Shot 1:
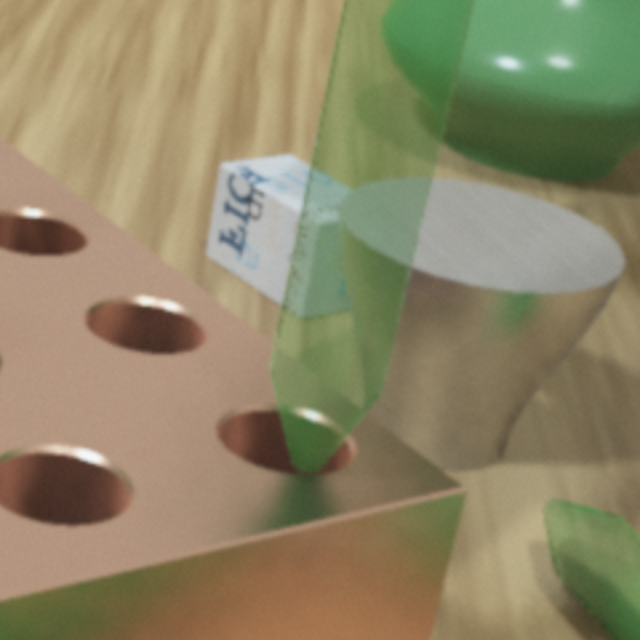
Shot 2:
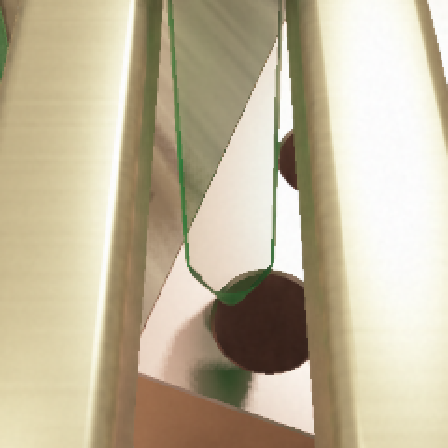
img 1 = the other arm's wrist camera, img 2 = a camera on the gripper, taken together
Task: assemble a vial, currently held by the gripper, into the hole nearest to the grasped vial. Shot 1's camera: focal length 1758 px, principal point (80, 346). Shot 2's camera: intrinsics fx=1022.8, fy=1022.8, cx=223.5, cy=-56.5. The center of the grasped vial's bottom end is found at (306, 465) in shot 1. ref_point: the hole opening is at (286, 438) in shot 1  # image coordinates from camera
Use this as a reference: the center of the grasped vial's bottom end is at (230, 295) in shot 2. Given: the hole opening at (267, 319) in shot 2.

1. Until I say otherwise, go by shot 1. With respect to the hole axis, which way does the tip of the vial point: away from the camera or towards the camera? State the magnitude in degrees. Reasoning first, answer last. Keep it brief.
Tip at (306, 465)
50 mm back along its center line: (396, 56)
If it were straight, that would be at (389, 56)
The difference has a component of 1.3 px away from the camera
At about 2.63 px/mm, that's 1.3 / 2.63 = 0.5 mm
Its top leans asin(0.5 / 50) = 1° that way, so its tip points towards the camera
So: towards, 1°
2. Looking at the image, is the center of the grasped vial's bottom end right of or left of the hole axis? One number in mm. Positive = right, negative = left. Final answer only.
3.0
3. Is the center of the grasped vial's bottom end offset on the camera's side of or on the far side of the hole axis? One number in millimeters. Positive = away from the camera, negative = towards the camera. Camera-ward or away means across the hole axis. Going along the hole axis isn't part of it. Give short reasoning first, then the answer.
Shot 1: tip at (306, 465), hole at (286, 438)
Shot 2: tip at (230, 295), hole at (267, 319)
Let g be the gap along the axis, d the offset away from shot 1's camera, and s the offset to the right in shot 1
s ≈ 3.0 mm
In shot 1 it looks -2.7 mm out along the axis: 0.88 g + 0.47 d = -2.7
In shot 2 it looks 3.1 mm out along the axis: 0.5 g - 0.74 d - 0.46 s = 3.1
Solving: g = 0.1 mm, d = -6.0 mm
So: -6.0
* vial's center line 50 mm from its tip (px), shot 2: (226, 71)
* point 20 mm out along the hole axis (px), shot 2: (270, 240)
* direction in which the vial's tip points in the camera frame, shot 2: [0.01, 0.76, 0.65]
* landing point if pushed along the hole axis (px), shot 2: (230, 296)
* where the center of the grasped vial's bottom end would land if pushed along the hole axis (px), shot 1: (306, 466)
